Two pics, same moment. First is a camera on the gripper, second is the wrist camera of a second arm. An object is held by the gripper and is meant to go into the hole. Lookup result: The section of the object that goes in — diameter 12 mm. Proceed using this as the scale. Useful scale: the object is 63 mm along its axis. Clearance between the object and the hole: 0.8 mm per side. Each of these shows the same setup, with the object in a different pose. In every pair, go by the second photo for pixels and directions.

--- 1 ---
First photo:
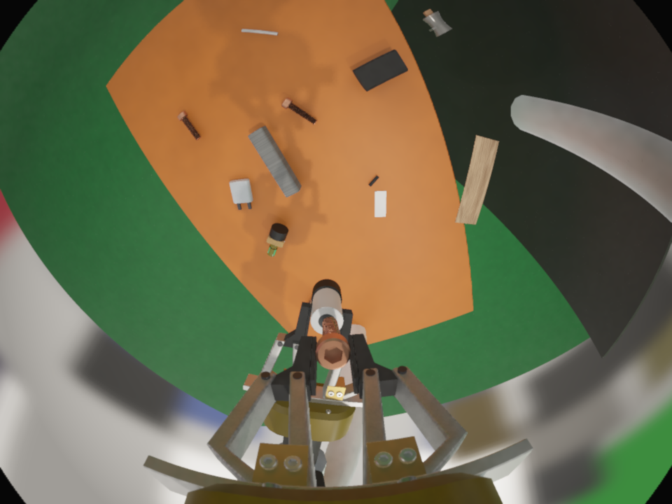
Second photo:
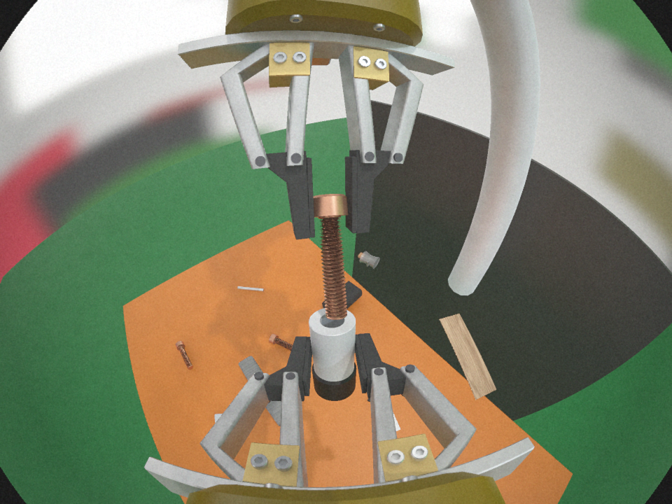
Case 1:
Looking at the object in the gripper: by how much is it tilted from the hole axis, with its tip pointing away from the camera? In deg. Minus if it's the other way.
-15
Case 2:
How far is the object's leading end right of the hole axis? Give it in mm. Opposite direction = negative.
2.4
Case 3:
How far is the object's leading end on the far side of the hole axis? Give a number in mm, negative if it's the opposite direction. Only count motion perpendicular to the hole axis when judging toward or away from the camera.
0.2
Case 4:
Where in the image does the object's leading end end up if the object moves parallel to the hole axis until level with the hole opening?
[336, 319]
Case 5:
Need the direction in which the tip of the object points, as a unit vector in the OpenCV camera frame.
[0.07, 0.99, 0.15]

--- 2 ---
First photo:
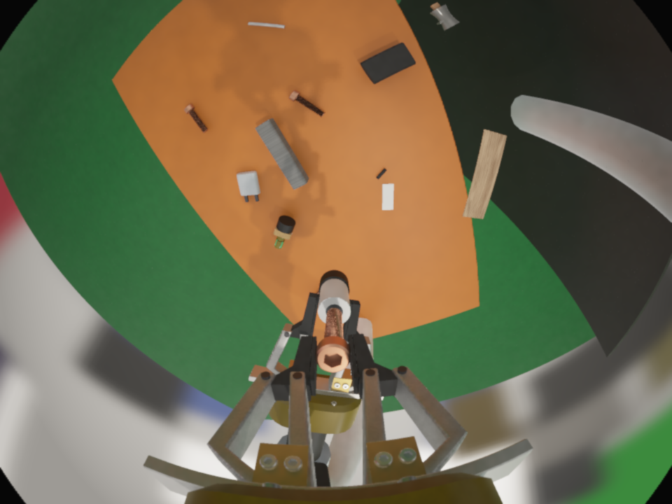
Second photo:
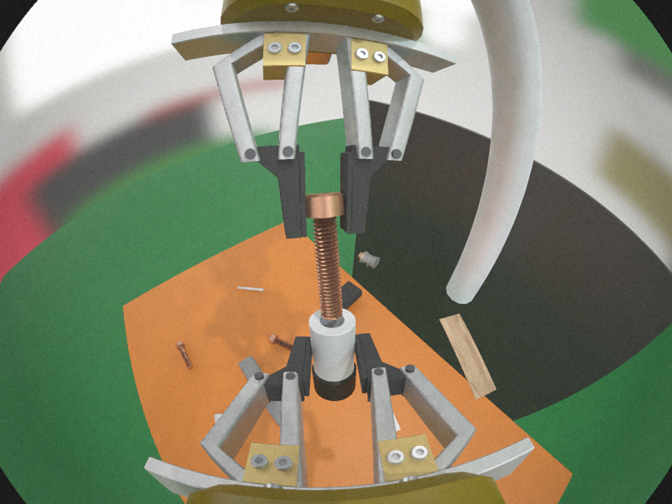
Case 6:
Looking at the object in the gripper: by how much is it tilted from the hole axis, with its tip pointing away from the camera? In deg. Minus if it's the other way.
-7
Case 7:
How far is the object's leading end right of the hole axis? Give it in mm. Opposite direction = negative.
0.0
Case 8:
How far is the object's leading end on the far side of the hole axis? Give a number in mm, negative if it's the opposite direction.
-0.4
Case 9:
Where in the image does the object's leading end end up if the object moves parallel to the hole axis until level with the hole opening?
[332, 320]
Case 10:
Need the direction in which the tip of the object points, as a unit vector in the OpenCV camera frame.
[0.06, 0.96, 0.29]

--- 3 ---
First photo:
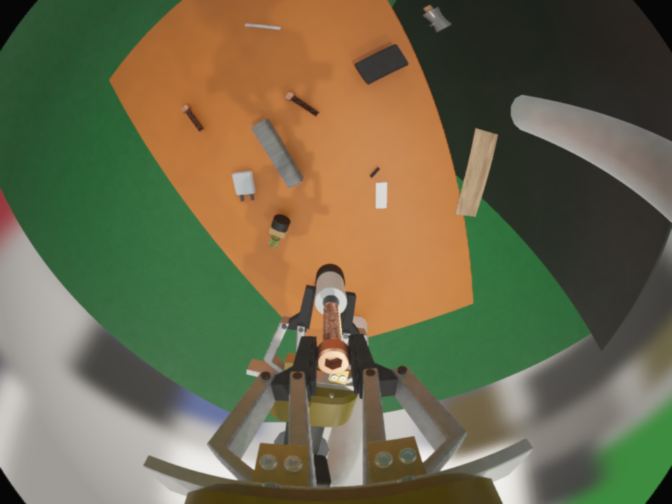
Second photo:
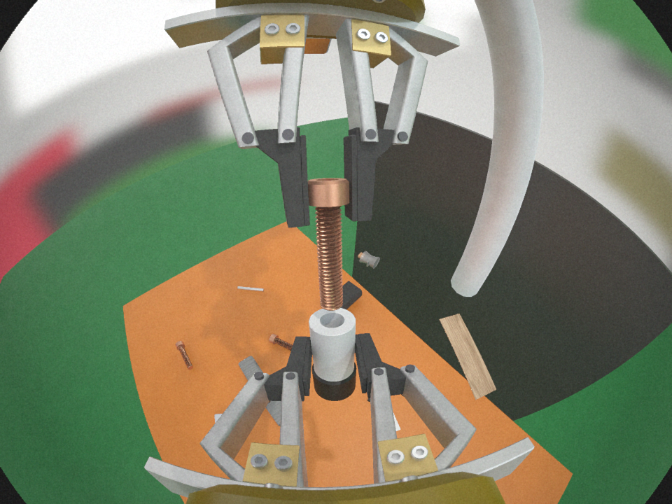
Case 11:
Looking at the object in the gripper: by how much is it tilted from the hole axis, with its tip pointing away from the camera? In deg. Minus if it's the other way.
0
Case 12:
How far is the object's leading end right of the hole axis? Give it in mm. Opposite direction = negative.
0.0
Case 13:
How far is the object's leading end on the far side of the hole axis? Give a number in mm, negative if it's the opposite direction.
0.0
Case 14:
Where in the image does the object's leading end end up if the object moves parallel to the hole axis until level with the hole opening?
[332, 320]
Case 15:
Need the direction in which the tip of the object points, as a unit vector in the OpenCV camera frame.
[0.02, 0.92, 0.40]

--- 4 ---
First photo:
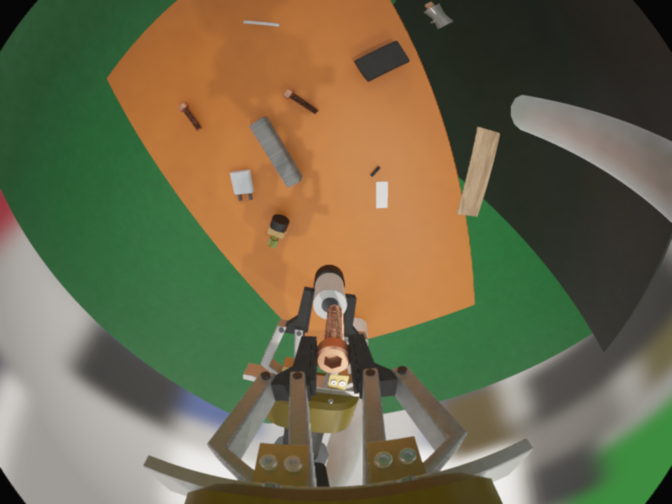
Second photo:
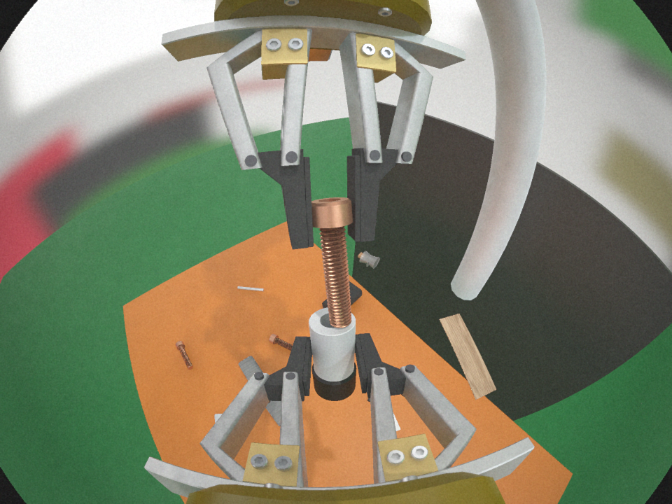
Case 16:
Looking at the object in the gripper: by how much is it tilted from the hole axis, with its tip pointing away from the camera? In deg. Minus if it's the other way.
-2
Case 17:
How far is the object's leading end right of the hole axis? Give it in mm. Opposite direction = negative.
4.6
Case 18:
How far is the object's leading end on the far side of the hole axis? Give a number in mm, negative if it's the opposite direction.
-3.6
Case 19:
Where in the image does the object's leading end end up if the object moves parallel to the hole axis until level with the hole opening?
[340, 323]
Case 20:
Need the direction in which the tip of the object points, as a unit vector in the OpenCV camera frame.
[0.08, 0.93, 0.36]

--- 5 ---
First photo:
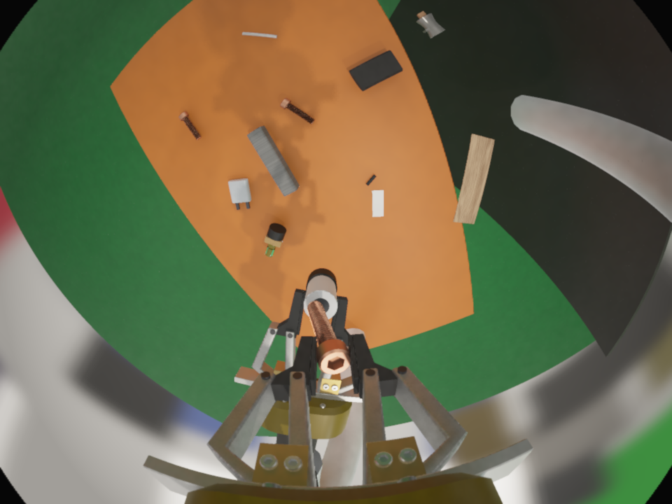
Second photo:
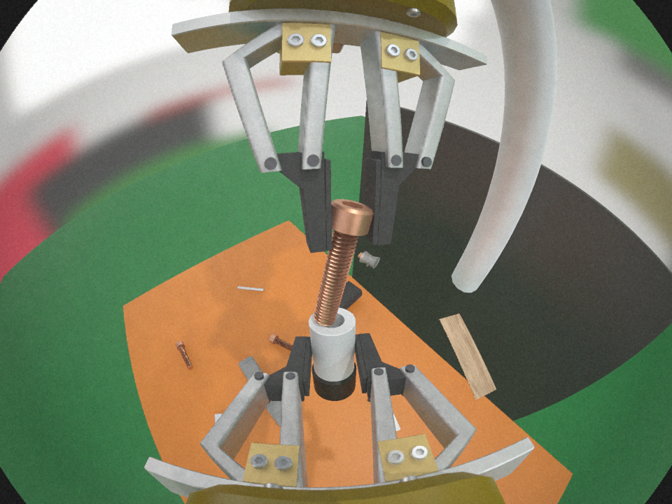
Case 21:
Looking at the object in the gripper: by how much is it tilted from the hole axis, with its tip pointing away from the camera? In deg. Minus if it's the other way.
4
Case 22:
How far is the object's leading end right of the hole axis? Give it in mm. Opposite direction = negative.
-4.3
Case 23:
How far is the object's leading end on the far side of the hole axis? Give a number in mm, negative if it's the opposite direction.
-0.9
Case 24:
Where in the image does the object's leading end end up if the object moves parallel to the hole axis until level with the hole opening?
[324, 321]
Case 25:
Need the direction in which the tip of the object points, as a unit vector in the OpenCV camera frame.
[-0.21, 0.87, 0.44]
